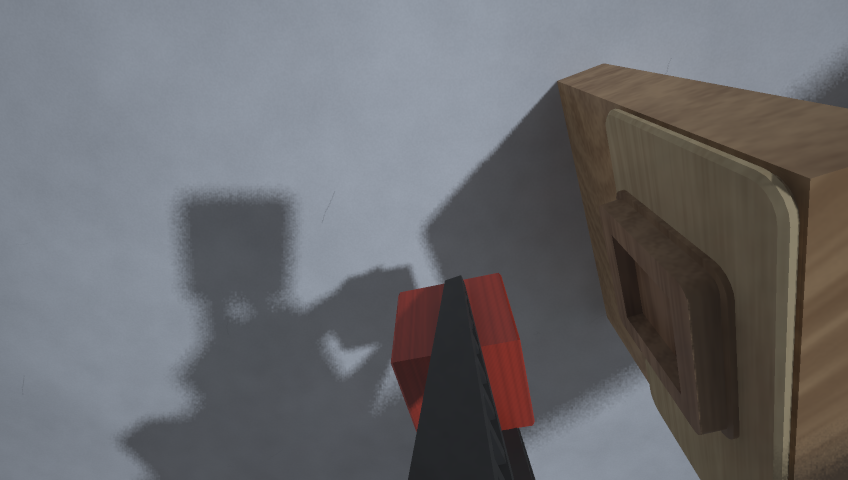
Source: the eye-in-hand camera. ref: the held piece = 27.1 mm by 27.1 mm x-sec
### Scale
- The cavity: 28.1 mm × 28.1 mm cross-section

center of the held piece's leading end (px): x=517, y=344
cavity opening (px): x=644, y=309
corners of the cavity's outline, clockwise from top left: x=611, y=235, x=669, y=298, x=681, y=395, x=626, y=317
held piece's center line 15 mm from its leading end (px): x=459, y=354
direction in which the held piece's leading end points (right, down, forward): [0.97, -0.21, -0.12]
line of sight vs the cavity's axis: 75°
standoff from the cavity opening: 3.2 cm
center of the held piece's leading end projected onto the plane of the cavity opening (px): x=643, y=309

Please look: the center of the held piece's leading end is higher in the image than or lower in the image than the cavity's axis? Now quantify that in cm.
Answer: 0.0 cm

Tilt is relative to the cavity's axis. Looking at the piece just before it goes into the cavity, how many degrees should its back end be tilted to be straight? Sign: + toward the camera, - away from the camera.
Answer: -4°

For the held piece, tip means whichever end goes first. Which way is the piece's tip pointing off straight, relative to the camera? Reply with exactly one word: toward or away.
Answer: away

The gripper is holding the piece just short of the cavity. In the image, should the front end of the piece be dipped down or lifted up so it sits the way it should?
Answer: up

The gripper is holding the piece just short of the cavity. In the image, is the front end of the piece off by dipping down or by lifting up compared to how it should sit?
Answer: down

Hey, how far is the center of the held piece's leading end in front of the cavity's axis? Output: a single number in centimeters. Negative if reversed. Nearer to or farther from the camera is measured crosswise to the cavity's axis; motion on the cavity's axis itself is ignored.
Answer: 0.0
